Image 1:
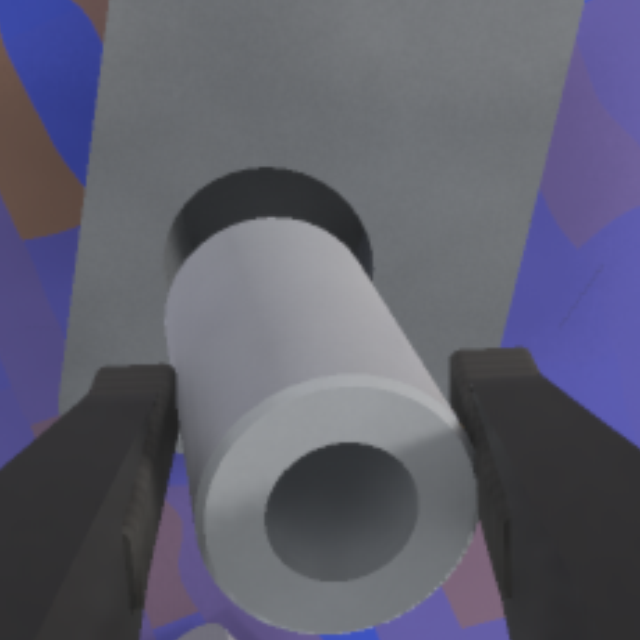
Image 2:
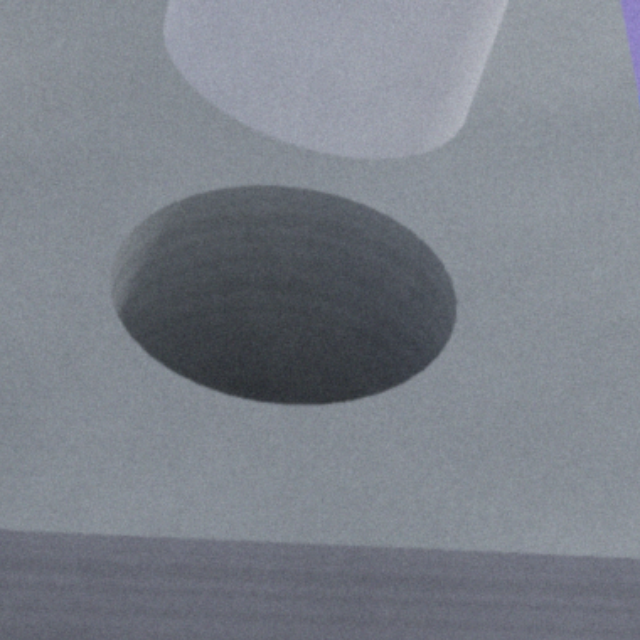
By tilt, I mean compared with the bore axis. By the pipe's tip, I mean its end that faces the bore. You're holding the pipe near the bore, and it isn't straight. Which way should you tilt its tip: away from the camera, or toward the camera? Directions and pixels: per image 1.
toward

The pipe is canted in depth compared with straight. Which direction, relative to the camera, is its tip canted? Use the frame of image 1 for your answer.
Away from the camera

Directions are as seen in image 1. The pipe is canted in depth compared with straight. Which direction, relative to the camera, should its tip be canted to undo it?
Toward the camera

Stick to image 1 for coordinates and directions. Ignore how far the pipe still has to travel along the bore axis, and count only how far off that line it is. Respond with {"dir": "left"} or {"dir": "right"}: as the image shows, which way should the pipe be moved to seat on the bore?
{"dir": "left"}

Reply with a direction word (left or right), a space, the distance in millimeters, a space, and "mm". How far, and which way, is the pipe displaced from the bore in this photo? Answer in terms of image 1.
right 1.0 mm

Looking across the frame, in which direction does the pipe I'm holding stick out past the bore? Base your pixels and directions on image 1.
To the right.

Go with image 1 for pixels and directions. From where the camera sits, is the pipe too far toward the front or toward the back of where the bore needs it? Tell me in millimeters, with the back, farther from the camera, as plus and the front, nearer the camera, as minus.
-2.3 mm

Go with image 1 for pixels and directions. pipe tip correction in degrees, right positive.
10

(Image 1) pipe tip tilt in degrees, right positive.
-10

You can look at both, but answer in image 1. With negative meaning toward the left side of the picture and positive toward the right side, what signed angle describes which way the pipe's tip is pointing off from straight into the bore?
-10°
